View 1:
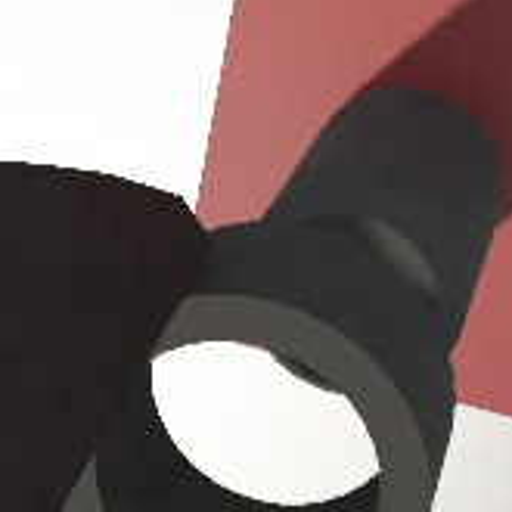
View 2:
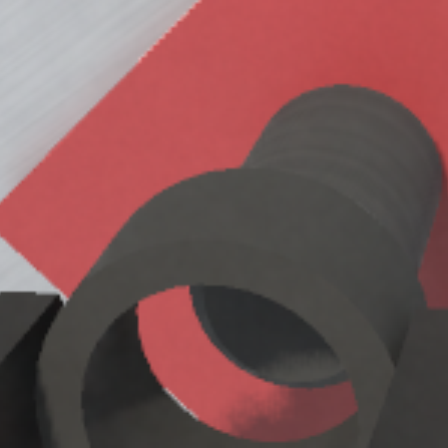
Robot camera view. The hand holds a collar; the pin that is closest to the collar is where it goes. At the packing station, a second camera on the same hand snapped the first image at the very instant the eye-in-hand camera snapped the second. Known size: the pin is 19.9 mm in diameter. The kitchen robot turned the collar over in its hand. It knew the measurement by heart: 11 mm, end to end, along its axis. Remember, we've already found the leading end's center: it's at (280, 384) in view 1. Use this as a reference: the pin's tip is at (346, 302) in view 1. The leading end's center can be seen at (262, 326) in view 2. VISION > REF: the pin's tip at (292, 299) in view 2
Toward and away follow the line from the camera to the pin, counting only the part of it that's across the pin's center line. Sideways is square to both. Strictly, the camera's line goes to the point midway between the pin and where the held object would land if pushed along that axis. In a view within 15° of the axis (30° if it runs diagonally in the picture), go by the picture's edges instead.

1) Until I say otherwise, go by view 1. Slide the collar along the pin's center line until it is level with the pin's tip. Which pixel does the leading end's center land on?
(314, 319)

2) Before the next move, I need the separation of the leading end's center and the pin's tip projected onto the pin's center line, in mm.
9 mm

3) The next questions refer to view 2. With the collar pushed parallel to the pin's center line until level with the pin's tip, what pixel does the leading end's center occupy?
(291, 263)

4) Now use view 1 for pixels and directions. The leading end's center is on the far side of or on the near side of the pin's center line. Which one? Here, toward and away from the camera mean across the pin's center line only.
far side

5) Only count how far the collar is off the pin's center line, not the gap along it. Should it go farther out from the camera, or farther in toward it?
Farther in toward the camera, 3 mm.

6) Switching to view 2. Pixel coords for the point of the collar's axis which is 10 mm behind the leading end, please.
(223, 406)

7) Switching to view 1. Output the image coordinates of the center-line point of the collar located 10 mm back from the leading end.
(240, 466)

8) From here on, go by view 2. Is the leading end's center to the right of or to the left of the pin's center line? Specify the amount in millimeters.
left, 1 mm

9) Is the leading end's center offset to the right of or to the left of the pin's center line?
left
